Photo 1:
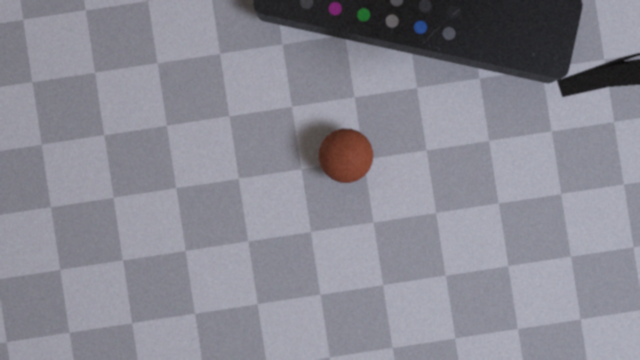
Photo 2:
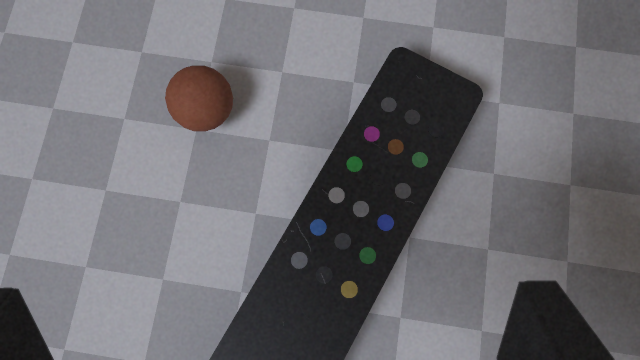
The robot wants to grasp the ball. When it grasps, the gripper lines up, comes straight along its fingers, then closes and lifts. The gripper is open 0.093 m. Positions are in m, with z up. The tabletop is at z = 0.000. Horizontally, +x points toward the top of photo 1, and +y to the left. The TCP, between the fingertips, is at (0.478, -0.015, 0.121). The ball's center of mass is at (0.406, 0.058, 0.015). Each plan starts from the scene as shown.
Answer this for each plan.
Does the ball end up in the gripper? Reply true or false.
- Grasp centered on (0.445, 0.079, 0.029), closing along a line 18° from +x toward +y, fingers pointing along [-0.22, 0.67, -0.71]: false
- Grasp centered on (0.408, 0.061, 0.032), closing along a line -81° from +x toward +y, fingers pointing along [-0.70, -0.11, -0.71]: false
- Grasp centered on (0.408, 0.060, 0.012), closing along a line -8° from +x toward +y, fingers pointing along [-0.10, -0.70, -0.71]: true
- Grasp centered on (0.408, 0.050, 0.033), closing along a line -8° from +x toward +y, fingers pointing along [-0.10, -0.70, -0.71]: false
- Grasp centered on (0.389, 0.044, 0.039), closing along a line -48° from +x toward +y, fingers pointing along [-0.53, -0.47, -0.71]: false
